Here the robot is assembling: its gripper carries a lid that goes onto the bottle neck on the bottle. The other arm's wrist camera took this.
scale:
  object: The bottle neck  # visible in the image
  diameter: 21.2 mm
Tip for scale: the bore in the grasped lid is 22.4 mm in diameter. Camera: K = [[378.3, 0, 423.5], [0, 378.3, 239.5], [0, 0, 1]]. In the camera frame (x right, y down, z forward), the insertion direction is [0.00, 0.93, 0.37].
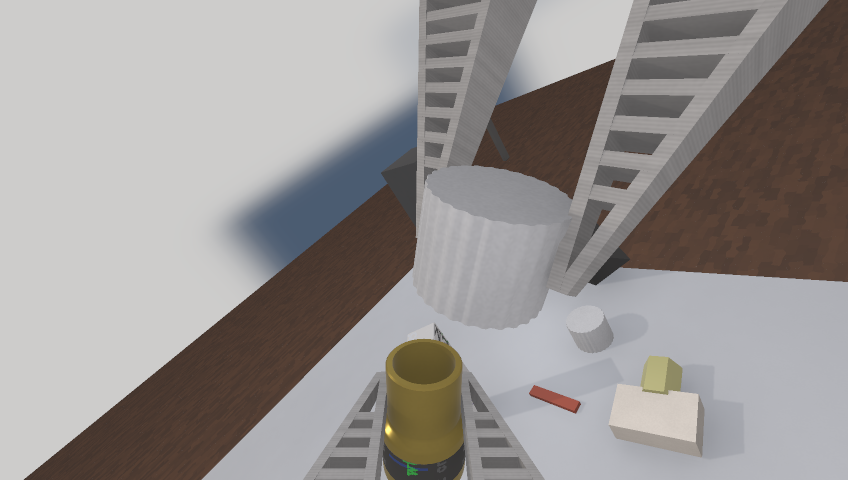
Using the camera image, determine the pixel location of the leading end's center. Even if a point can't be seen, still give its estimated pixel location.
(477, 284)
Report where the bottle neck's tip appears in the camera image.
(423, 361)
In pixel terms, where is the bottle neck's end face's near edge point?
(421, 388)
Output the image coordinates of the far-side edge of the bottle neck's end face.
(426, 338)
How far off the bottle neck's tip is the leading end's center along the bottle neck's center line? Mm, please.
32.0 mm
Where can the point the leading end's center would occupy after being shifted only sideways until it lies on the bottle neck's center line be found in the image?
(423, 254)
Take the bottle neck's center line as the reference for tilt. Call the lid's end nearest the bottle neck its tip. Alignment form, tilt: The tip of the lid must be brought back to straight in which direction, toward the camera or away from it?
The tip must be brought back 7° toward the camera.
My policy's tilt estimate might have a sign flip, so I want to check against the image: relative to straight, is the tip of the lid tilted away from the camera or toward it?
The tip is tilted away from the camera.
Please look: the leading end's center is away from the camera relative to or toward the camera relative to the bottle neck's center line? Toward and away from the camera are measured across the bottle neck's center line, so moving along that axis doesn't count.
toward
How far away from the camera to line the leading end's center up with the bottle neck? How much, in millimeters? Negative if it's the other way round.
13.9
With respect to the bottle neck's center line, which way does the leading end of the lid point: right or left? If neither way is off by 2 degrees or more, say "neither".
left
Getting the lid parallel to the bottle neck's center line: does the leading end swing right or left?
right
